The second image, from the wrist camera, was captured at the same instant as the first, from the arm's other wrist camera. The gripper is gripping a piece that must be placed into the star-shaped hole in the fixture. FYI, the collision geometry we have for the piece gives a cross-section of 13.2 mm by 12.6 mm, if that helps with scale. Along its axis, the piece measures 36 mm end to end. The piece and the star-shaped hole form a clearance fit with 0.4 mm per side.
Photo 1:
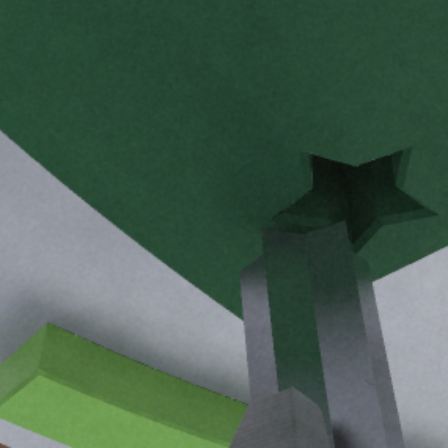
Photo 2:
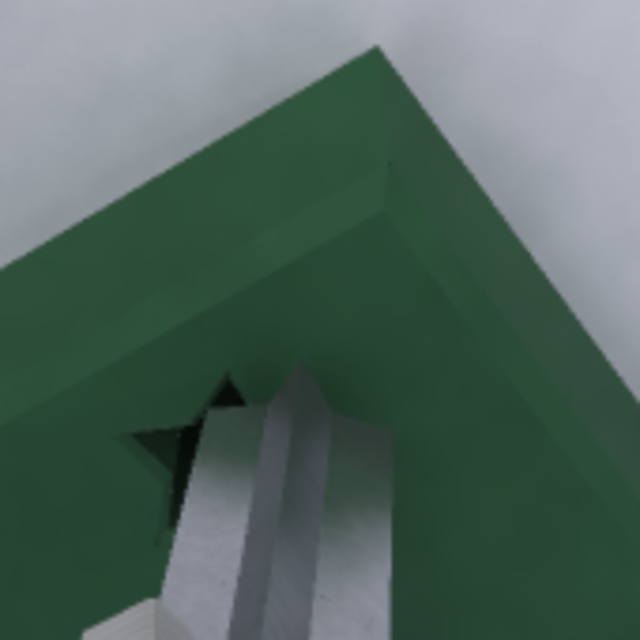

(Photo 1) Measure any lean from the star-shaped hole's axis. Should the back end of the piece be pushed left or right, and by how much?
Left, 4°

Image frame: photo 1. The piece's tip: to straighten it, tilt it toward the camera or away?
Away, by 7°.

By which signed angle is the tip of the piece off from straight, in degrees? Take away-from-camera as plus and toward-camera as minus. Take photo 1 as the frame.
-7°

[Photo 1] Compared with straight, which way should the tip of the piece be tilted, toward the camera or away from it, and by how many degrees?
Away from the camera, 7°

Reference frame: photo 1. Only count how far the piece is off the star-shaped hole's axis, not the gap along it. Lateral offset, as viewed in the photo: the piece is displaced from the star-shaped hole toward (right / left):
Left

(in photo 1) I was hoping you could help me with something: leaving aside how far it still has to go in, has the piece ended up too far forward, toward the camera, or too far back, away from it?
back

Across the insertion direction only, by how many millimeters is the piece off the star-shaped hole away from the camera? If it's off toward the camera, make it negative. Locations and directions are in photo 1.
+4.9 mm

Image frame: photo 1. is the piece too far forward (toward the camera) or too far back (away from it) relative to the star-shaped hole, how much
too far back, 4.9 mm
